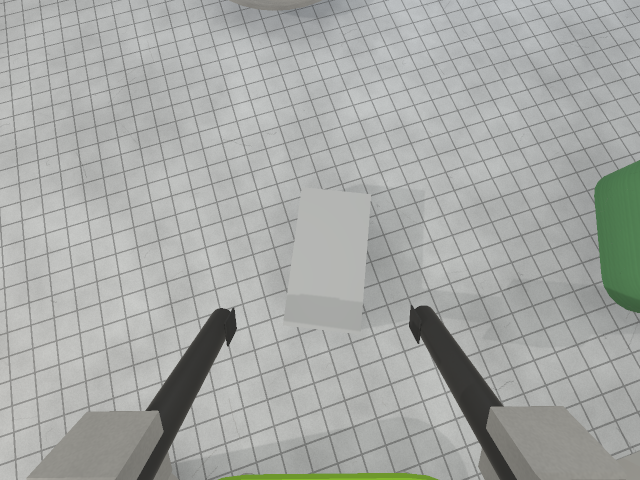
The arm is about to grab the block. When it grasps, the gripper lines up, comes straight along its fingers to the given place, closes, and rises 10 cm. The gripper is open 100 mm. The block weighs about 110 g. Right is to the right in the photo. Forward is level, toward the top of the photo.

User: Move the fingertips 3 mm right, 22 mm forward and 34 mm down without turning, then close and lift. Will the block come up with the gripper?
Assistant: Yes.
